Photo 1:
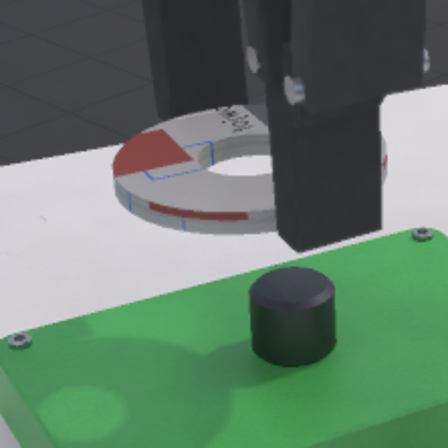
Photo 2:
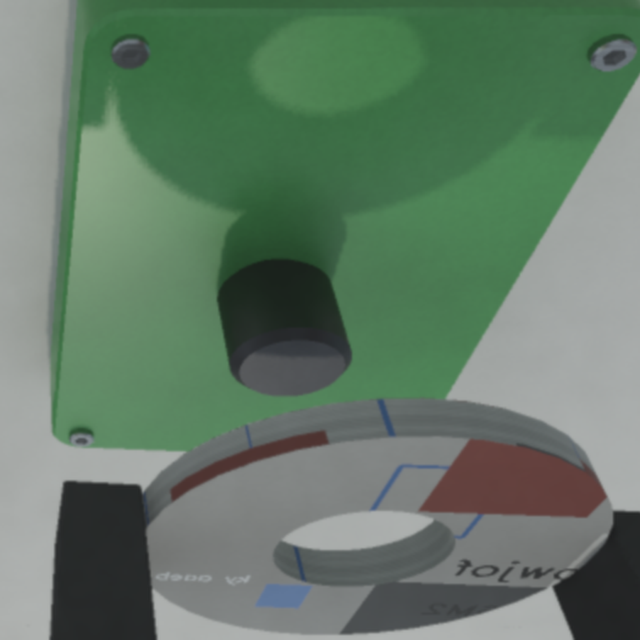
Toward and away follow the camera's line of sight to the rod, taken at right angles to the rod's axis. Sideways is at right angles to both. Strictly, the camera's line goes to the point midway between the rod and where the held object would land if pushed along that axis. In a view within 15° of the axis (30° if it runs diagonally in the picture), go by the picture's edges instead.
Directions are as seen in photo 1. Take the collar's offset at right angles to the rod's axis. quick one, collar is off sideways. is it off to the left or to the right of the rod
to the left
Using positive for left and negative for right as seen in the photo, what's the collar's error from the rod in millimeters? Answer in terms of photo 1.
+6.4 mm
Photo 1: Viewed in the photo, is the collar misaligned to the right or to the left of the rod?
Left
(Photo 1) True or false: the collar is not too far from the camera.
True
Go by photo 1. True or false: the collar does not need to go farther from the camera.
False
